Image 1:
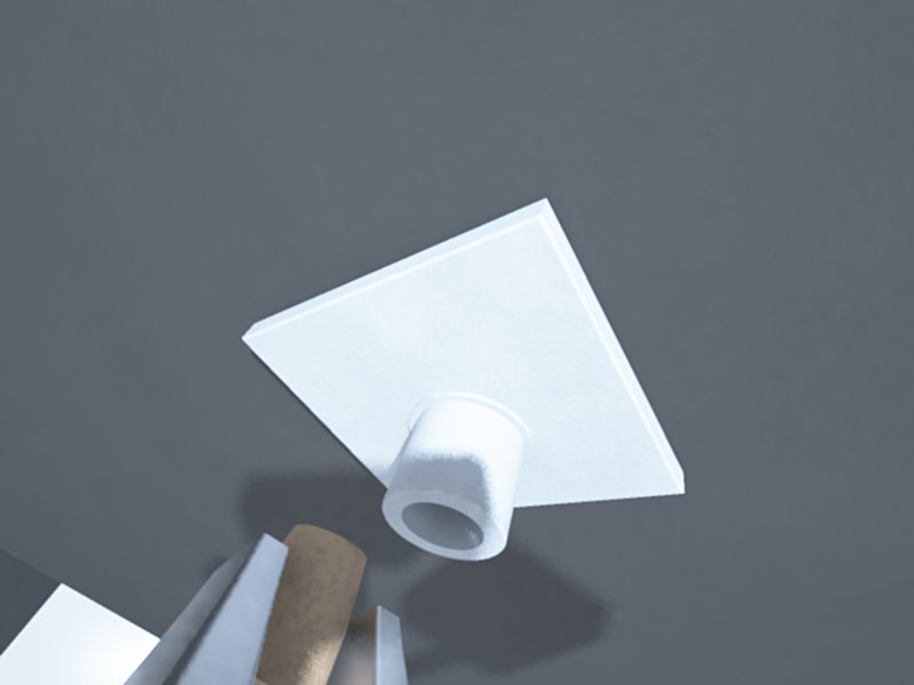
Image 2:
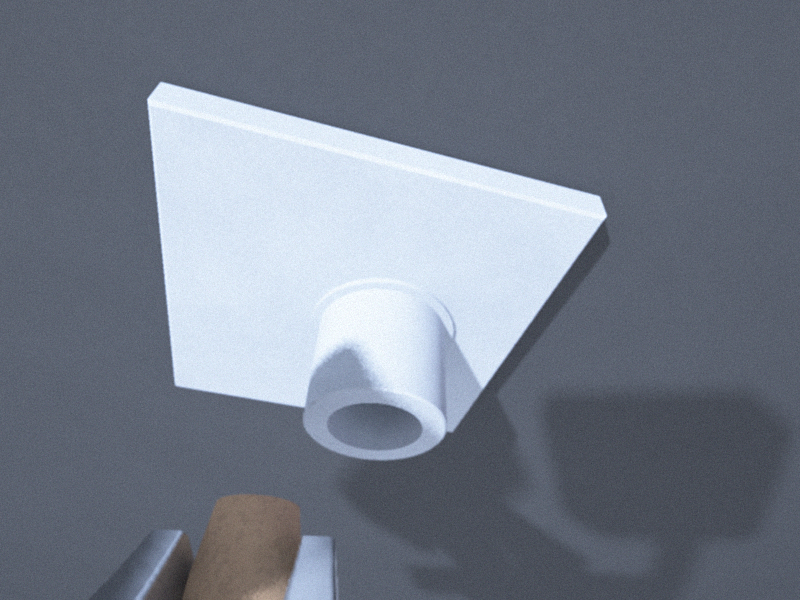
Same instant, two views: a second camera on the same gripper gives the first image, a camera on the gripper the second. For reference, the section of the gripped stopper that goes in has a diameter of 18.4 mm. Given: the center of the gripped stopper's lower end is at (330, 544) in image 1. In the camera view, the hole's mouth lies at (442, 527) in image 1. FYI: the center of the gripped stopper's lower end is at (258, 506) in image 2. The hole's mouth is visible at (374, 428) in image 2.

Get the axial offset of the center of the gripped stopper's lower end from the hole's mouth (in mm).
14
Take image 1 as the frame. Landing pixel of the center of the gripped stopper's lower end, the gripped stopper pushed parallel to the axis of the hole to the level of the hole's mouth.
(361, 480)
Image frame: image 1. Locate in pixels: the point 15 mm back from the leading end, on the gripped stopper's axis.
(287, 629)
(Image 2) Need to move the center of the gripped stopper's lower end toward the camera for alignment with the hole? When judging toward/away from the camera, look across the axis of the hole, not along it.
Yes
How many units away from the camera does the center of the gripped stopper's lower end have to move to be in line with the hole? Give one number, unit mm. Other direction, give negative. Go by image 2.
-7
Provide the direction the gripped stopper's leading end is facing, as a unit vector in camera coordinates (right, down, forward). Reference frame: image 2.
[0.01, -0.80, 0.60]
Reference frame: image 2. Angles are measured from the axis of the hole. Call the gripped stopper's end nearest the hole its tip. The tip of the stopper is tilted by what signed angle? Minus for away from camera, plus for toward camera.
+5.5°
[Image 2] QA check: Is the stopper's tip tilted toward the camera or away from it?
The tip is tilted 5.5° toward the camera.
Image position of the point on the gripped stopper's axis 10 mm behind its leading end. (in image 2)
(248, 567)
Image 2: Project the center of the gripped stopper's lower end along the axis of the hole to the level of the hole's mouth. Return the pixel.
(274, 434)
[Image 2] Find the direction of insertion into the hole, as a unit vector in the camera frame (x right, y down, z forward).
[0.04, -0.74, 0.68]
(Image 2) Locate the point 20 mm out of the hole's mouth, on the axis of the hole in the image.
(366, 535)
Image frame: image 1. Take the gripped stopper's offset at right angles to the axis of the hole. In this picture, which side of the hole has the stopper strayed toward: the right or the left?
It has strayed toward the left.
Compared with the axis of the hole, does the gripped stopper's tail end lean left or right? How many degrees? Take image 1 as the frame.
1.6 degrees left
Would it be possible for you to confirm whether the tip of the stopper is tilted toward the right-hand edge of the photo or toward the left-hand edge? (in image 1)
It is tilted toward the right-hand edge.
